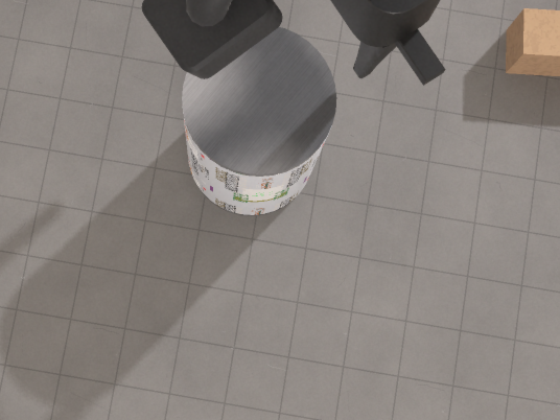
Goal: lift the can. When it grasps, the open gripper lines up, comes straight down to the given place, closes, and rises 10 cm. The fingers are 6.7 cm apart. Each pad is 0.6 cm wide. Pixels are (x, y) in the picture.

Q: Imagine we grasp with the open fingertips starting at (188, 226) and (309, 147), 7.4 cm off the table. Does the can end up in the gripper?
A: No
